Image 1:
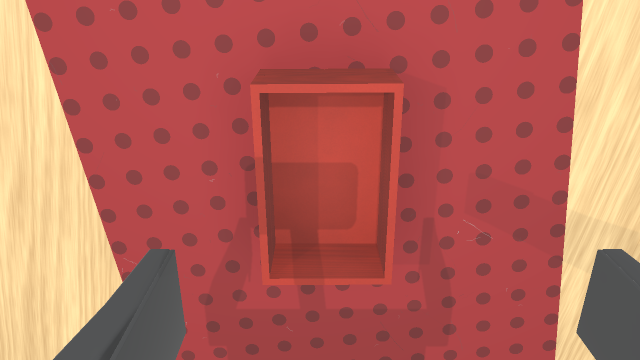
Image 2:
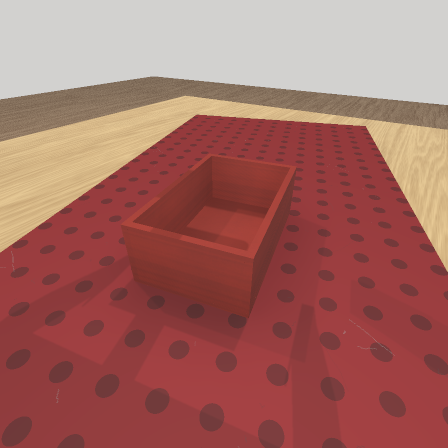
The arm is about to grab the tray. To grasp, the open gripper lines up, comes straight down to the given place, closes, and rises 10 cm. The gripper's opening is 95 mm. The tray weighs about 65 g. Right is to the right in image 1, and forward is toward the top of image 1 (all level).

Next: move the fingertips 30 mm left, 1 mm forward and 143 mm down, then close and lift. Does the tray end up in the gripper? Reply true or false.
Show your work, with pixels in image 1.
Open fingertips: (197, 121) and (383, 121)
Their height above the table: 19 mm
Way in: a finger hits the tray at (393, 109).
Answer: false

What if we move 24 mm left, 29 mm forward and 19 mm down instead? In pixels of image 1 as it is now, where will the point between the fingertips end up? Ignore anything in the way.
(284, 147)

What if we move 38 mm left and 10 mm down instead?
(227, 268)
